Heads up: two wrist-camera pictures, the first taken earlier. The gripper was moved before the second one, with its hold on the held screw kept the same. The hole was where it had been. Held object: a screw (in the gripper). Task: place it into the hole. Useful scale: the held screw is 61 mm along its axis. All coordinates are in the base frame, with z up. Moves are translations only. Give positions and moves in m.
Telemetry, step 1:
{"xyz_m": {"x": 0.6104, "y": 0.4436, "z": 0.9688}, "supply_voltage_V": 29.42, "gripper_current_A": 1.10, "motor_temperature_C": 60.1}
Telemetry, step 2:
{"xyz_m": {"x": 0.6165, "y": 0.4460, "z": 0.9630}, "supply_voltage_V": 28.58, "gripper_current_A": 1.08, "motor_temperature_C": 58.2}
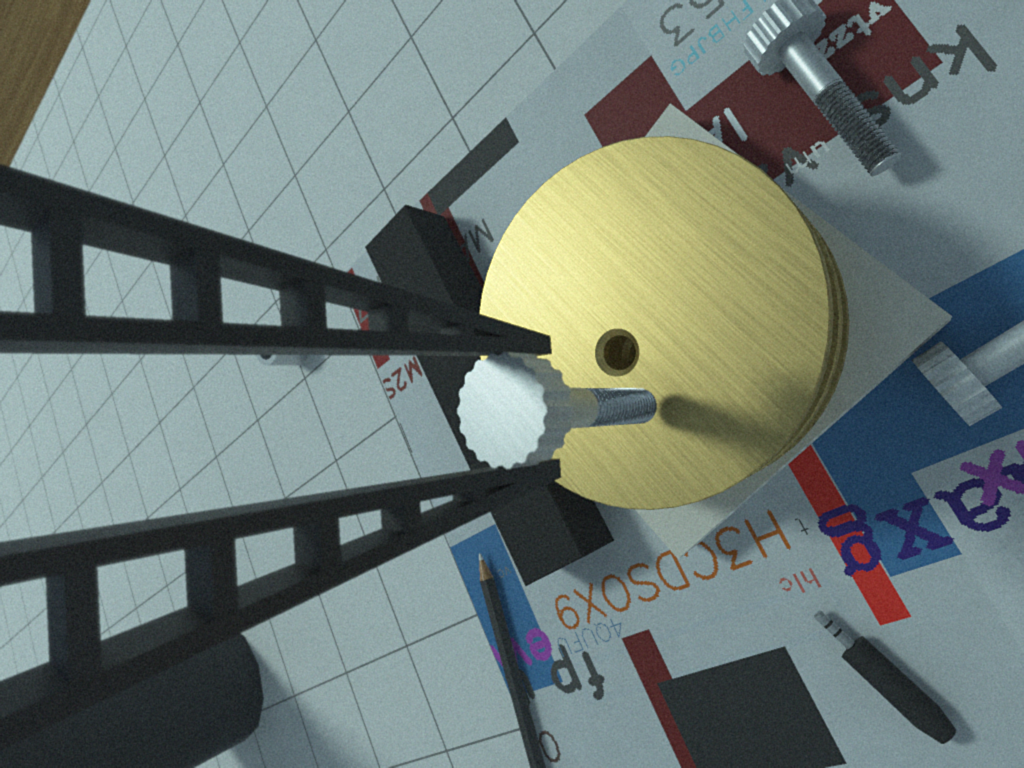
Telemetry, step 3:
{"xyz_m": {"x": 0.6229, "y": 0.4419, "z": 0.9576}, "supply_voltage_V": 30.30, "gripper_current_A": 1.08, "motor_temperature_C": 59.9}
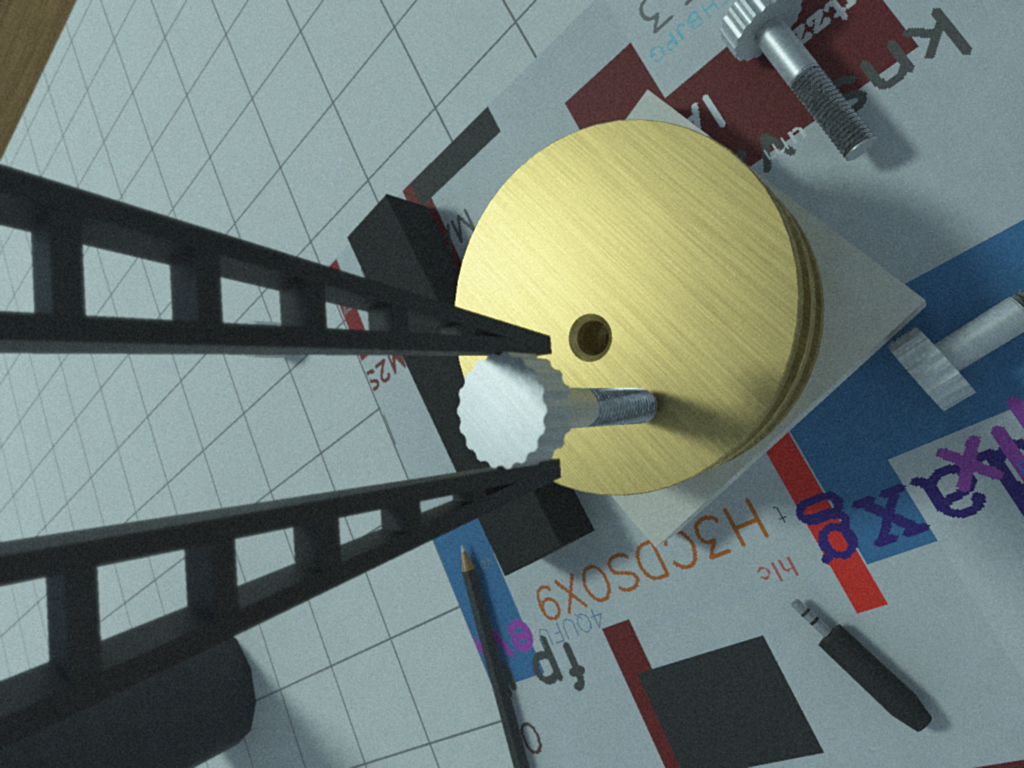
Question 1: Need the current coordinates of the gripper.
{"x": 0.6229, "y": 0.4419, "z": 0.9576}
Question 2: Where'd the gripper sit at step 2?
{"x": 0.6165, "y": 0.4460, "z": 0.9630}
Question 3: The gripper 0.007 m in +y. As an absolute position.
{"x": 0.6229, "y": 0.4489, "z": 0.9576}
